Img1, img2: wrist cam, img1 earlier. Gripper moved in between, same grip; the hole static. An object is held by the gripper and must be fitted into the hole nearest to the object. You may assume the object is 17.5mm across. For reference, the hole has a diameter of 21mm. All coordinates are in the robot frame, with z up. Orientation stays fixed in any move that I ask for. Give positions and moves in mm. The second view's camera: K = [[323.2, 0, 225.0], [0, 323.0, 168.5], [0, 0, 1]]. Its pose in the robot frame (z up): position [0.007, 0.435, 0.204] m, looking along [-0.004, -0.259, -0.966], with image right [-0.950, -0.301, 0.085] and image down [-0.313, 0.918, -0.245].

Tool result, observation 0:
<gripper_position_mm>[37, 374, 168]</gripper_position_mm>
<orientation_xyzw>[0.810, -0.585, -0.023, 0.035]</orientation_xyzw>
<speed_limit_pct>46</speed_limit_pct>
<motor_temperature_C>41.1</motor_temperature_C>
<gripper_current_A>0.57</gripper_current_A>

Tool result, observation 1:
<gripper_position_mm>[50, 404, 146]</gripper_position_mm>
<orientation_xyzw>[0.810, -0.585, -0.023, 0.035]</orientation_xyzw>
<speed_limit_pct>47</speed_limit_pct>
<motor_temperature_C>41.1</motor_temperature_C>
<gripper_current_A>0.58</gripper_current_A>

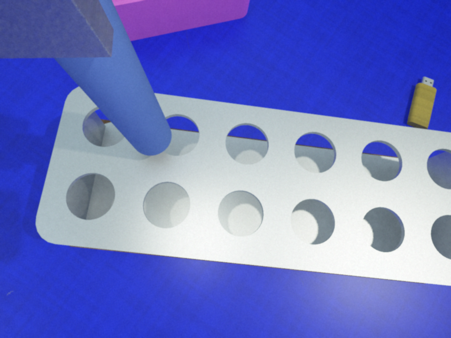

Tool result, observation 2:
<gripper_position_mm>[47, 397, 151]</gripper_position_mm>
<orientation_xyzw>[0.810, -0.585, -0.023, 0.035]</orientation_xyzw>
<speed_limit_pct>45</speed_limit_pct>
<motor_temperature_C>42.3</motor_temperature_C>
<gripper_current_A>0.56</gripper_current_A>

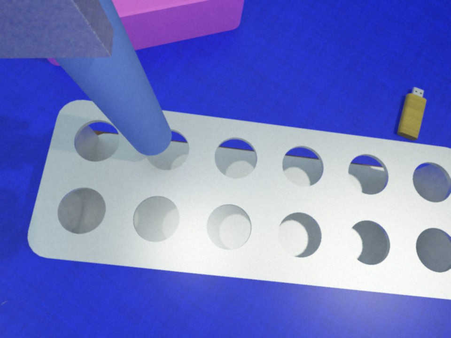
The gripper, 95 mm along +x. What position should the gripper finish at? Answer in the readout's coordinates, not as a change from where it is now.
[142, 397, 151]
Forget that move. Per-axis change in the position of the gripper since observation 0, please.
[10, 23, -17]
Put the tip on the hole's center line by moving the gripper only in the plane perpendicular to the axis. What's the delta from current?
[-5, -1, 0]
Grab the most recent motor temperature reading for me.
42.3 C
